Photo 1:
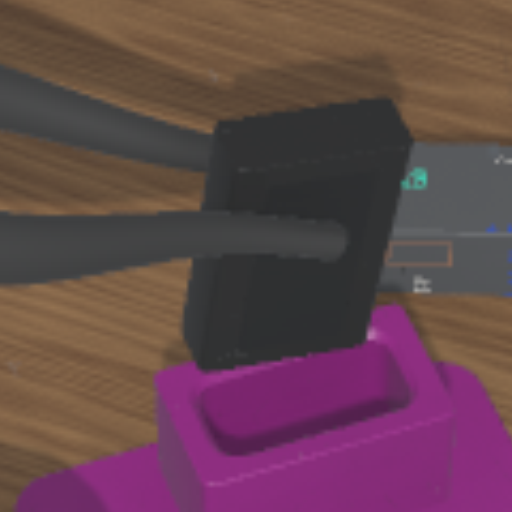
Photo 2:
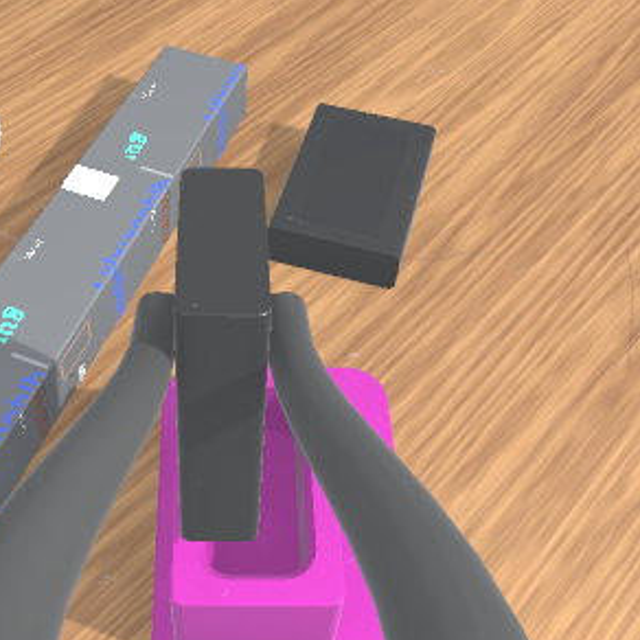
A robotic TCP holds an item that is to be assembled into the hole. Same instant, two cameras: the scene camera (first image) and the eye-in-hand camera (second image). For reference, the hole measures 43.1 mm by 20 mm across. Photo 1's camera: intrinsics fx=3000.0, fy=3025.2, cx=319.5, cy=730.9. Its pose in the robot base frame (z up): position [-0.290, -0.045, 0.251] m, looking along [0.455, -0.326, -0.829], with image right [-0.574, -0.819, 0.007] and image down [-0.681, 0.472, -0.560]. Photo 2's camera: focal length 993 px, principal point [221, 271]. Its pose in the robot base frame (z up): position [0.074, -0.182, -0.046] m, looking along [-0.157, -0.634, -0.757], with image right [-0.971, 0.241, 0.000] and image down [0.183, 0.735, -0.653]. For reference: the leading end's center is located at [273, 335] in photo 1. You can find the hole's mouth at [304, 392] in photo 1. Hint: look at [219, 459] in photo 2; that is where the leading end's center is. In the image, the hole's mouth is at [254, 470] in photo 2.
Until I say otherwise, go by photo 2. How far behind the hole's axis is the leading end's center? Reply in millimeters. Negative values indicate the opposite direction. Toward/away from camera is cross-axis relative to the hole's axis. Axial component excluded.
-4.4

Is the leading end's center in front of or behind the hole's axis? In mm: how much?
4.4 mm in front

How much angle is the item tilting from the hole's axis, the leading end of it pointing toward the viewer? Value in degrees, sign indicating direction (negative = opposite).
9

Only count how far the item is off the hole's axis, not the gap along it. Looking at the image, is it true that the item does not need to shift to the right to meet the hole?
No

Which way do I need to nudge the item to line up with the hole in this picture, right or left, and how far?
Right, 7.0 mm
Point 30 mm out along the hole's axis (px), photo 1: [305, 293]
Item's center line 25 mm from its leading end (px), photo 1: [291, 247]
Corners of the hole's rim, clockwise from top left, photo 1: [190, 385], [383, 330], [418, 398], [223, 456]
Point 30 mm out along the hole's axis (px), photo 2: [258, 388]
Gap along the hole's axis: 11.6 mm
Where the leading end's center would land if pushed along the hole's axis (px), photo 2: [219, 489]
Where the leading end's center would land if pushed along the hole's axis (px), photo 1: [273, 372]
